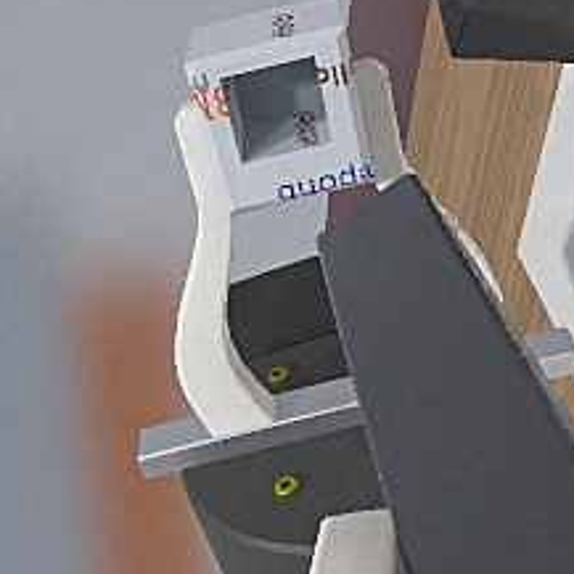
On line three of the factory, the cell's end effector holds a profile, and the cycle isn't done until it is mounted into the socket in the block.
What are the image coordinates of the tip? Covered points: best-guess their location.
(394, 248)

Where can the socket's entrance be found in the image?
(276, 110)

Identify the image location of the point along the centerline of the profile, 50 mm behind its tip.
(497, 476)

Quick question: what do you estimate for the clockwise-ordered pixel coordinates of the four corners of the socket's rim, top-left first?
(219, 78), (314, 55), (332, 142), (241, 164)

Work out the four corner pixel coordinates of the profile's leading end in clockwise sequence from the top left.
(311, 239), (411, 169), (474, 257), (379, 322)

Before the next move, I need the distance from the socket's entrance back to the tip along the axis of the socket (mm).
42 mm

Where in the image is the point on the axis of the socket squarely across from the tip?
(284, 224)

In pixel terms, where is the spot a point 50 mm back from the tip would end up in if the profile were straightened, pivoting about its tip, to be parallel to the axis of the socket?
(476, 525)

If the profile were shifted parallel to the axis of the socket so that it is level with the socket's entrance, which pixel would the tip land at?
(361, 130)

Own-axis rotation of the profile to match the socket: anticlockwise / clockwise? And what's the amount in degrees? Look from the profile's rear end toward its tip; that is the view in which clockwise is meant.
clockwise, 23°

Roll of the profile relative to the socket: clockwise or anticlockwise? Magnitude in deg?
anticlockwise, 23°

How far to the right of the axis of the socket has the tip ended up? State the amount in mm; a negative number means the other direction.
13

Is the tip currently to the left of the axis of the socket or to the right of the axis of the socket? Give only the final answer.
right

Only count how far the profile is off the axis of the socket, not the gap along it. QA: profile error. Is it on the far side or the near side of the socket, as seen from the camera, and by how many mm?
Far side, 6 mm

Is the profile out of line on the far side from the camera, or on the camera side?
On the far side from the camera, 6 mm.

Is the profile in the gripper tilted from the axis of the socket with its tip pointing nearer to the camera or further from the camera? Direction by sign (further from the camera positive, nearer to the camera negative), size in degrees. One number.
6

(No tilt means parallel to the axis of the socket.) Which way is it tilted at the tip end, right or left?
left

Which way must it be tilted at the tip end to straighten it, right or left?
right
